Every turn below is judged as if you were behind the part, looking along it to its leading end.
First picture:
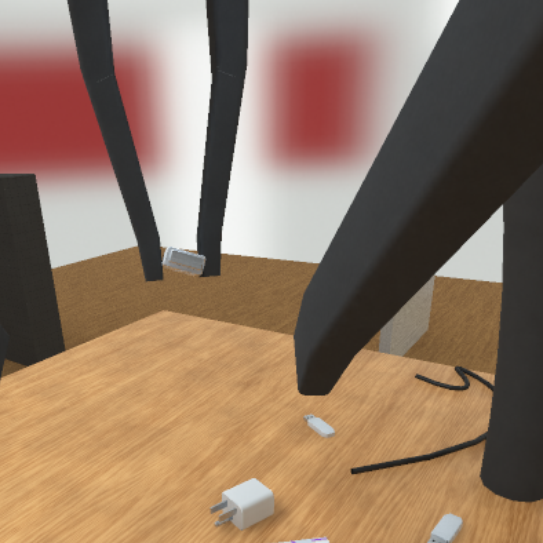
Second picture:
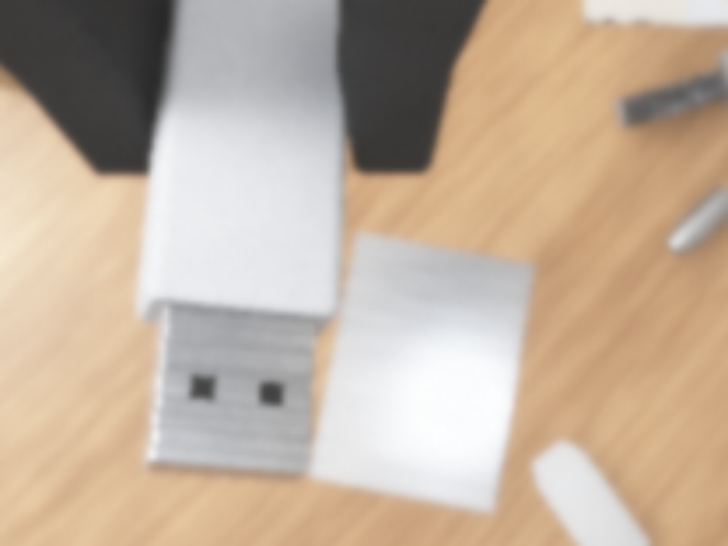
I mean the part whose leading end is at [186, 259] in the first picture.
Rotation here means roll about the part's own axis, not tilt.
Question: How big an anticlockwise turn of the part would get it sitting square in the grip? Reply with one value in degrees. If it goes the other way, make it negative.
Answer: -19.8
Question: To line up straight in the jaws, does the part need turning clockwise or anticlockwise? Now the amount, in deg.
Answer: clockwise, 19.8°
